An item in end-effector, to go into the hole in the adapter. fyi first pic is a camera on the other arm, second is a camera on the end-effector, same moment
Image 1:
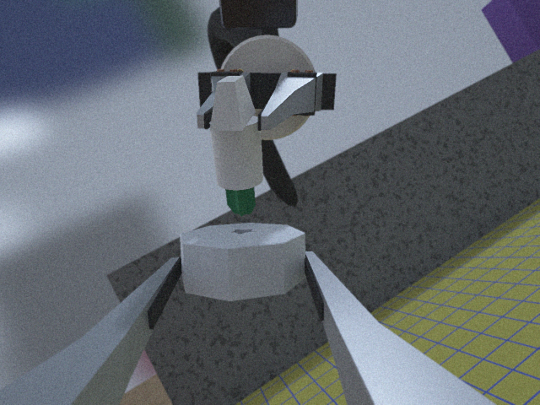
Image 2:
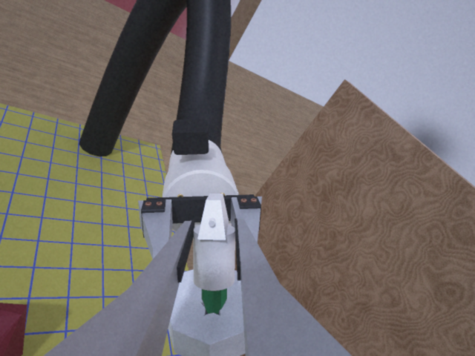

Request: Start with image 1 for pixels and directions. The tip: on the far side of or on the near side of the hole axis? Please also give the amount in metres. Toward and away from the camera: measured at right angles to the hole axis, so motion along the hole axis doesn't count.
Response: 0.0073 m to the far side
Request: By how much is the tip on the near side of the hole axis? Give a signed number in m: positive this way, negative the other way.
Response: -0.0073
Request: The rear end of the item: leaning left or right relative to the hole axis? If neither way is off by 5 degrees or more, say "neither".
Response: neither
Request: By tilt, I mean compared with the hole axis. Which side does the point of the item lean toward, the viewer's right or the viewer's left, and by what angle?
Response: The viewer's right, 3.0°
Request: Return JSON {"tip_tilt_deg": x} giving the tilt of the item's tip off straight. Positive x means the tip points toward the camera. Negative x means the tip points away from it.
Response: {"tip_tilt_deg": -20.6}
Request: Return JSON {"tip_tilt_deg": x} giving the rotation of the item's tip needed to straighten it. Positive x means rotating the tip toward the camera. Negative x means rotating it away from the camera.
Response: {"tip_tilt_deg": 20.6}
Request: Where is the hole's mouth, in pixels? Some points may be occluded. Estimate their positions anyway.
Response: (242, 230)
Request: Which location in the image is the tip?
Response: (243, 212)
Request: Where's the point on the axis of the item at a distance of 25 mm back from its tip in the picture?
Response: (237, 152)
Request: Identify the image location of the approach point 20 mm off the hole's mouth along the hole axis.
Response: (240, 178)
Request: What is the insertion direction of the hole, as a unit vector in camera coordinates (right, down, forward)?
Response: [0.03, 1.00, 0.10]
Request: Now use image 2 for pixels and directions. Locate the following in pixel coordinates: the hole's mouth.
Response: (212, 305)
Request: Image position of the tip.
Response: (213, 310)
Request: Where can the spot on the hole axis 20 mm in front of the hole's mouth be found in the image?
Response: (212, 274)
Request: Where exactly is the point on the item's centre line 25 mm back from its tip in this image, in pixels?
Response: (214, 256)
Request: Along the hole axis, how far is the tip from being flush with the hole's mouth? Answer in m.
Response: 0.0061 m
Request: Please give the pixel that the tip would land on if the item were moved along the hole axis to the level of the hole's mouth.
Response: (213, 319)
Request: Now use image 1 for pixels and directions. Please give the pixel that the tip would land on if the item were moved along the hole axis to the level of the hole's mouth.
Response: (243, 227)
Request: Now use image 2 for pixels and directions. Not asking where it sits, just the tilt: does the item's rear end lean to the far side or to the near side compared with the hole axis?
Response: far side
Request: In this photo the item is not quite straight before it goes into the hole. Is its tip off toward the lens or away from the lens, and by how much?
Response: Toward the lens, 20.8°
